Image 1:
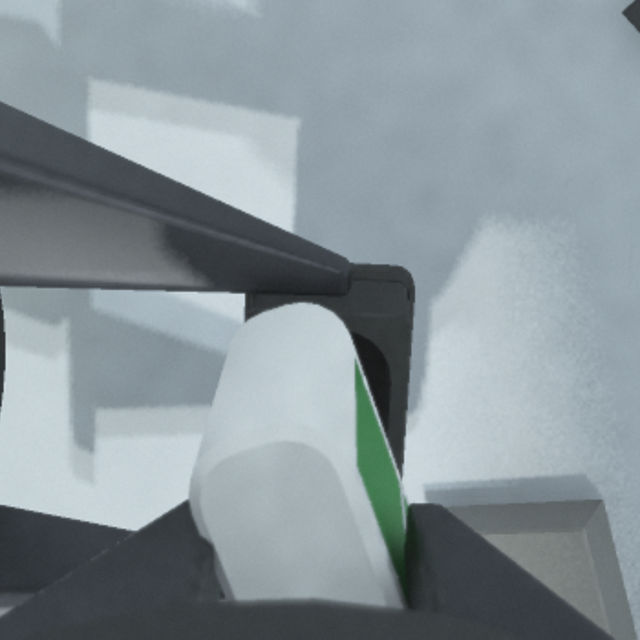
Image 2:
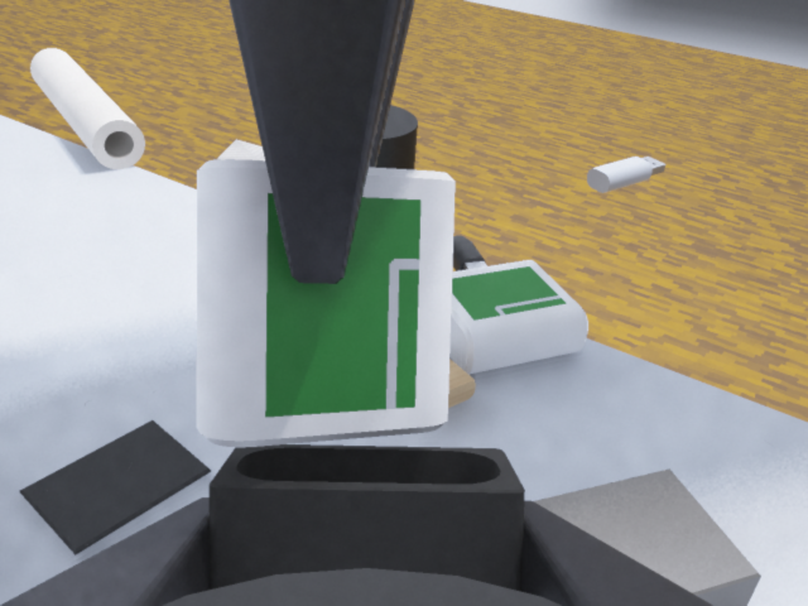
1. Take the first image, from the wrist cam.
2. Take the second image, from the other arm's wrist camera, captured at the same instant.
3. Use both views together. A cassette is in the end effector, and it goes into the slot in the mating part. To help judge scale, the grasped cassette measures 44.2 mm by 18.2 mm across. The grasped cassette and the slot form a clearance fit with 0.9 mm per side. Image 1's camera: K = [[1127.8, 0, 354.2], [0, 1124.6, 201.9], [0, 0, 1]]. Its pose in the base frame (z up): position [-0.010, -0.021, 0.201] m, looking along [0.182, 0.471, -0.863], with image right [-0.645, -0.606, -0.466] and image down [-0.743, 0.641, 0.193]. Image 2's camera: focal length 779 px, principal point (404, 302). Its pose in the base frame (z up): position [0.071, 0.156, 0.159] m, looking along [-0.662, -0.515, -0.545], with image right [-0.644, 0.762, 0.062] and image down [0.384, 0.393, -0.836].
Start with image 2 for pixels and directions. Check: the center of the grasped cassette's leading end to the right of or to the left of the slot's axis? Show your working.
Leading end at (326, 428), slot at (369, 464)
Gap along the axis ≈ 6.3 mm
Pushed straight in, it lands at (325, 463)
Its miss has a component of 43.6 px left
Scale that way ≈ 5.66 px/mm
Offset = 43.6 / 5.66 = 7.7 mm
Answer: left

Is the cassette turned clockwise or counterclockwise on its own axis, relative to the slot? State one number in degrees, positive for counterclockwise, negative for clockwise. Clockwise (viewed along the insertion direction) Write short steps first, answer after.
Across its leading end, its midline runs from (206, 437) to (432, 420)
Matched to the slot, that would run from (208, 426) to (443, 431)
So it's rolled about 22° counterclockwise
Answer: 22

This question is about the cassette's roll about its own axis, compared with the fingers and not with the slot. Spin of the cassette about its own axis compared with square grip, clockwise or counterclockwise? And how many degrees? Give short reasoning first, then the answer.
Across its leading end, its midline runs from (206, 437) to (432, 420)
Square in the fingers, that would run from (208, 426) to (443, 431)
So it's rolled about 22° counterclockwise
Answer: 22° counterclockwise

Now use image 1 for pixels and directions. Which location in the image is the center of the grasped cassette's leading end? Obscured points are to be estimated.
(323, 440)

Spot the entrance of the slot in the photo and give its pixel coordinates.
(321, 469)

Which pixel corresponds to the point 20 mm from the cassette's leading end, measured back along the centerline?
(320, 503)

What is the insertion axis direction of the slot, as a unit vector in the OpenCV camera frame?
[-0.01, -0.21, 0.98]

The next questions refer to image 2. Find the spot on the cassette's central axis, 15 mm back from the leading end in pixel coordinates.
(327, 344)

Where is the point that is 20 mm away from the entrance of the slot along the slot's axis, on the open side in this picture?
(371, 352)

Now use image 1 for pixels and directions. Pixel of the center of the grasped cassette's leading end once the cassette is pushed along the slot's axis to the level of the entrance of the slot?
(324, 422)
